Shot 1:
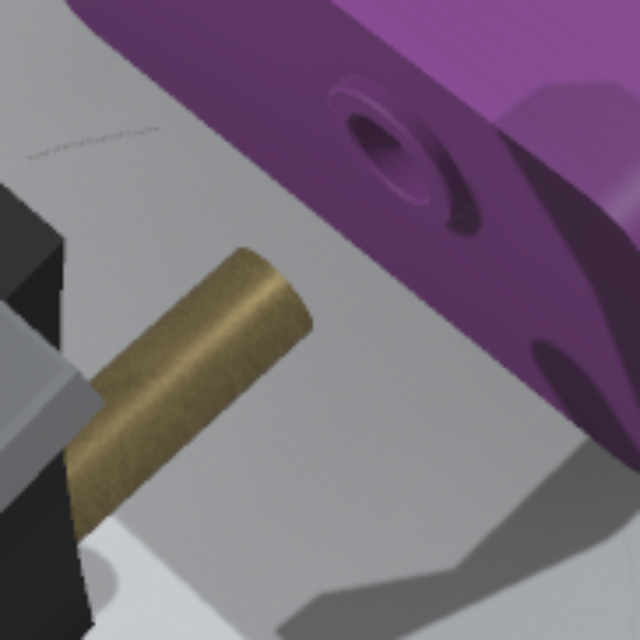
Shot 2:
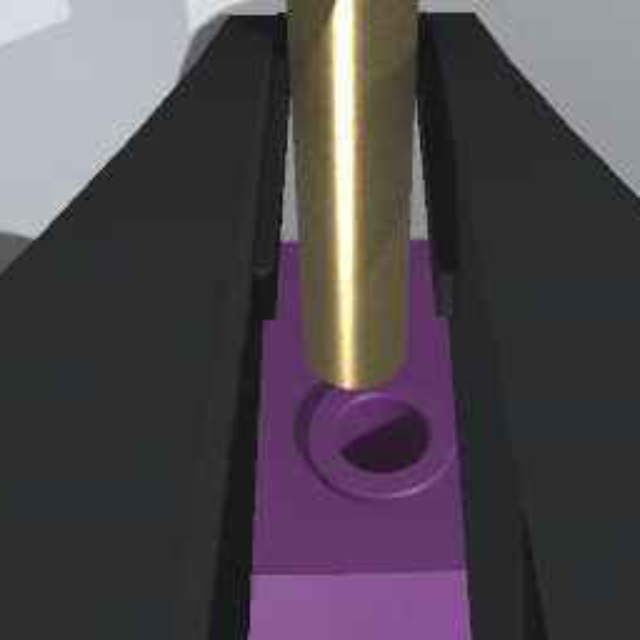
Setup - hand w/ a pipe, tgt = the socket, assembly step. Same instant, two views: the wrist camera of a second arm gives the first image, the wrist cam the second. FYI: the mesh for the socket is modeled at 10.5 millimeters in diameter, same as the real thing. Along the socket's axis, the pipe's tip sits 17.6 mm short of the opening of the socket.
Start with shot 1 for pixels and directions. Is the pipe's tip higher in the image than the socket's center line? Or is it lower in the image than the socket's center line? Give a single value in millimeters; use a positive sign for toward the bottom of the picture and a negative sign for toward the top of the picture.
1.9
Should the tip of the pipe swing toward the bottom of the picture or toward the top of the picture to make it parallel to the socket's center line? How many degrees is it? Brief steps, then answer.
Tip at [274, 289]
20 mm back along its center line: [116, 432]
If it were straight, that would be at [116, 432]
The difference has a component of 0.0 px toward the top of the picture
At about 11.07 px/mm, that's 0.0 / 11.07 = 0.0 mm
Its tail end leans asin(0.0 / 20) = 0° that way
=> 0 degrees
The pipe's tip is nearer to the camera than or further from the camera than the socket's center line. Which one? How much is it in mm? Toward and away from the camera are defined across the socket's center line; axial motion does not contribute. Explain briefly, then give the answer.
Shot 1: tip at [274, 289], socket at [388, 160]
Shot 2: tip at [355, 348], socket at [381, 432]
Let g be the gap along the axis, d the offset away from shot 1's camera, and s the offset downward in shot 1
s ≈ 1.9 mm
In shot 1 it looks 15.8 mm out along the axis: 0.95 g + 0.32 d = 15.8
In shot 2 it looks 8.5 mm out along the axis: 0.55 g + 0.75 d + 0.37 s = 8.5
Solving: g = 17.4 mm, d = -2.4 mm
=> Nearer, 2.4 mm
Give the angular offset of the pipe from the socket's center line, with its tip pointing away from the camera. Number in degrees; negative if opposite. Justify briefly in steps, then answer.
If it were straight, the pipe would be seen about 75° from end-on
It's seen about 75° from end-on
Its tail end leans 75 - 75 = 0°
=> 0
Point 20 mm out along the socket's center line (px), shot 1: [237, 295]
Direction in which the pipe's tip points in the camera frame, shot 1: [0.71, -0.64, 0.31]
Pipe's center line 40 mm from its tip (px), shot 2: [352, 38]
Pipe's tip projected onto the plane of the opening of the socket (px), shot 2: [356, 442]
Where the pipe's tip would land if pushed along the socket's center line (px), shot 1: [408, 169]
